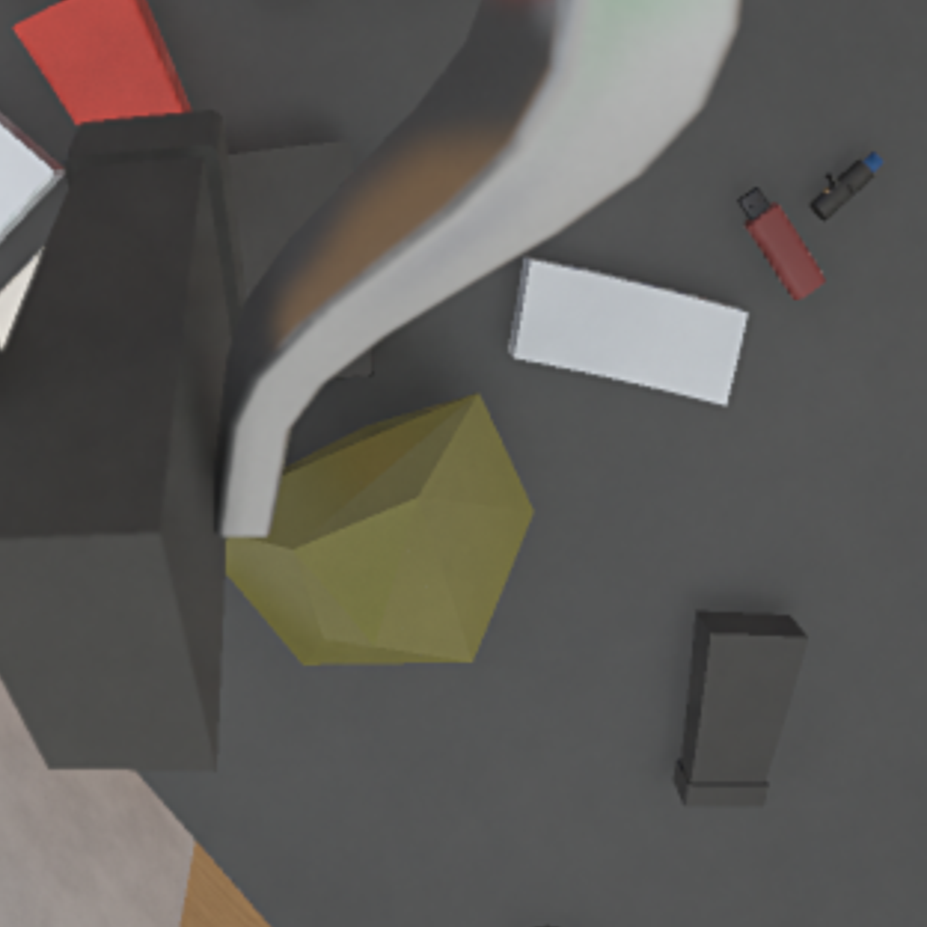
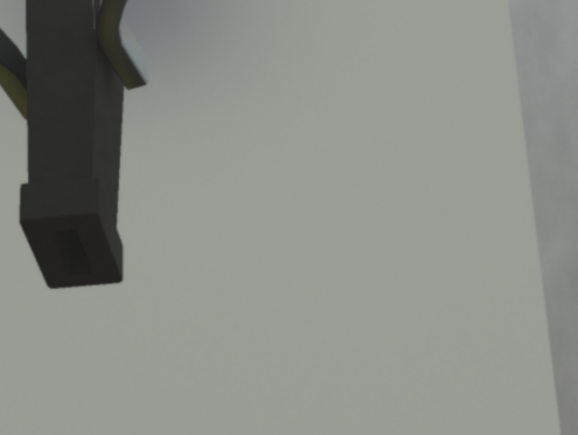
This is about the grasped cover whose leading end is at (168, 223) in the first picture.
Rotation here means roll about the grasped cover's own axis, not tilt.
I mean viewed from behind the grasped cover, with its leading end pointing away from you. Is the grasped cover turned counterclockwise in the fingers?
Yes
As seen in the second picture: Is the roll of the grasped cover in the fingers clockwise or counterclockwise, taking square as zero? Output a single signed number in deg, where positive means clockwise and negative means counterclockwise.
+11
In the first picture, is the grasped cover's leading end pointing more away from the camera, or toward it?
Away
